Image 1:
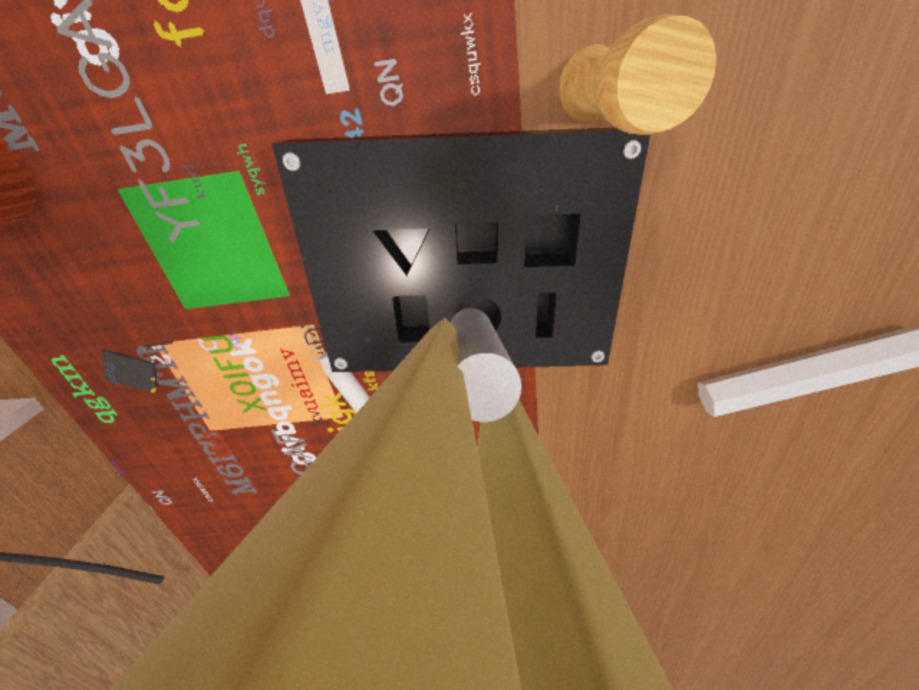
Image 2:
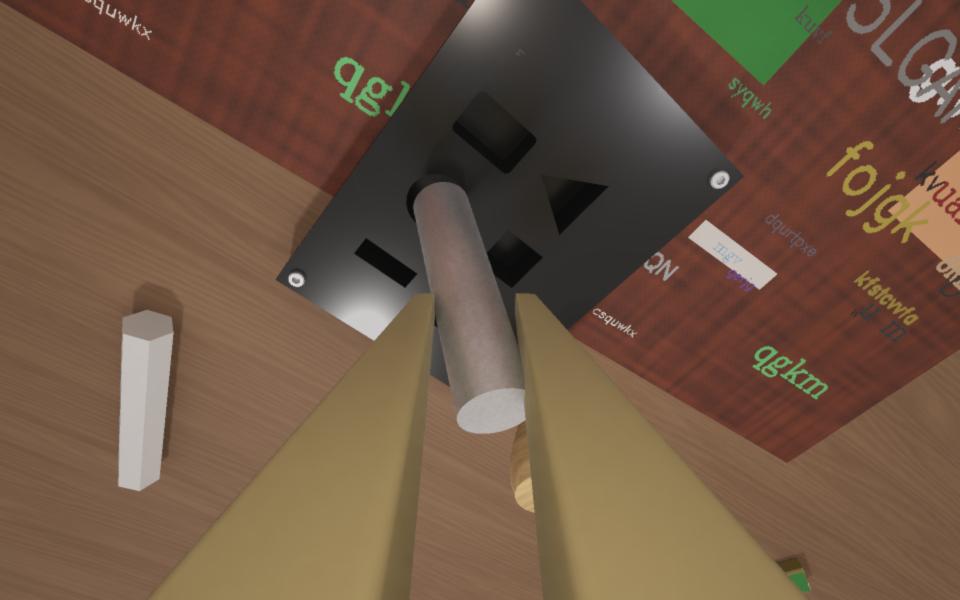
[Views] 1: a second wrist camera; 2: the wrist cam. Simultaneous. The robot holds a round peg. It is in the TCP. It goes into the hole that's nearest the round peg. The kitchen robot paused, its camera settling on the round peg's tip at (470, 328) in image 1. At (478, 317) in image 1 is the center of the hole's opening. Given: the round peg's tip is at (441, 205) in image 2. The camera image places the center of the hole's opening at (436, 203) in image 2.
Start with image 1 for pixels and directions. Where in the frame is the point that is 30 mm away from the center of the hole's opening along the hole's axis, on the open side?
(480, 357)
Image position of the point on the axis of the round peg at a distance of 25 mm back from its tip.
(474, 343)
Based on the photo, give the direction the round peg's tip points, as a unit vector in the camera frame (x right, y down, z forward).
[-0.04, -0.25, 0.97]
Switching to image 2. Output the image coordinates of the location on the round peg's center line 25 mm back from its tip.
(456, 262)
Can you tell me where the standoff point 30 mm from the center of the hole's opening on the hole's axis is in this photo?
(429, 246)
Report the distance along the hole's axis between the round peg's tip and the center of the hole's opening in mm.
8.7 mm
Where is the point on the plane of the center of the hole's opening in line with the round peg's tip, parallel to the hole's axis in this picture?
(442, 195)
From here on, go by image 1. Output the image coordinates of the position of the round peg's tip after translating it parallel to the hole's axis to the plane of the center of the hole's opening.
(470, 318)
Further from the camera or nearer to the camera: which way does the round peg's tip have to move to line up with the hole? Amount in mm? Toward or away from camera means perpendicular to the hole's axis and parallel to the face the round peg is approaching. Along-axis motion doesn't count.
0.2 mm nearer
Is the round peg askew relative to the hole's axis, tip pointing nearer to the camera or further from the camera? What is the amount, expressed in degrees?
18° further
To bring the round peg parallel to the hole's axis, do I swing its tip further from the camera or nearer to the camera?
Nearer
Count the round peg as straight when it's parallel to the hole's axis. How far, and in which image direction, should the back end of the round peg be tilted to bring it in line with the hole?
3° to the left
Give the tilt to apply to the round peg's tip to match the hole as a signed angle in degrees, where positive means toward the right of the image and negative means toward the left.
+3°
